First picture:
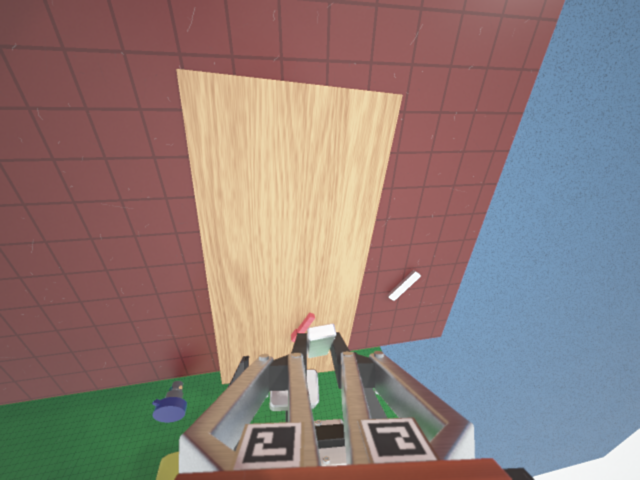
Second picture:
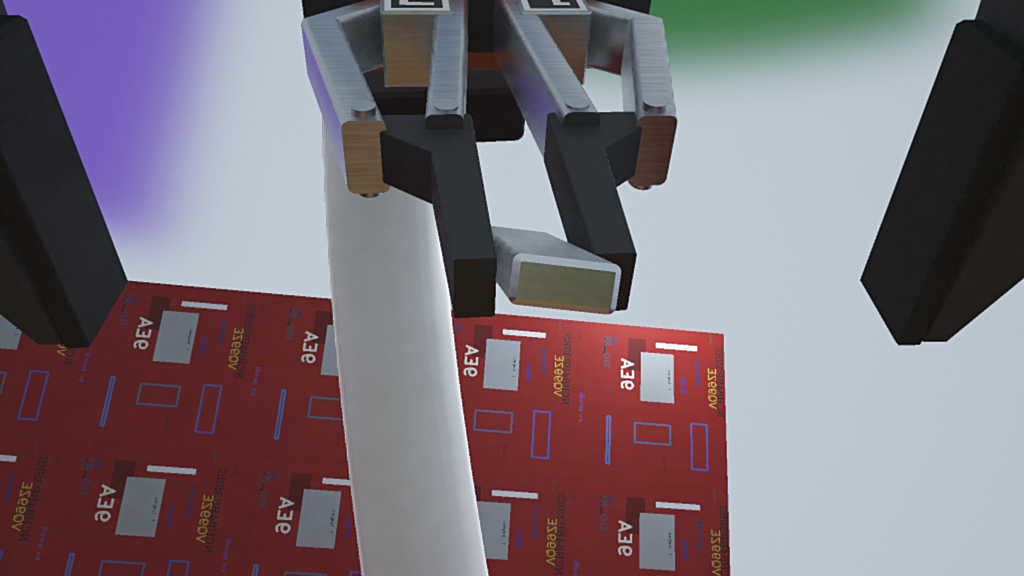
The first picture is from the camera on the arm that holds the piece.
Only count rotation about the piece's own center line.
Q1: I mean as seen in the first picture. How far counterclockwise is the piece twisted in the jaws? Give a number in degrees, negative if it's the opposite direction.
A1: +9
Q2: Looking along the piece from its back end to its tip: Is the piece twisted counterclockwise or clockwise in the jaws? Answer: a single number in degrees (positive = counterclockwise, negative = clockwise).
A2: +9
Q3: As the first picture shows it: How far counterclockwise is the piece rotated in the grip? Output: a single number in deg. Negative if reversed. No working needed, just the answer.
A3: +9
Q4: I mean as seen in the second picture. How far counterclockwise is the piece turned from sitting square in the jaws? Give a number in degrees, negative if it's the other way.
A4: -9
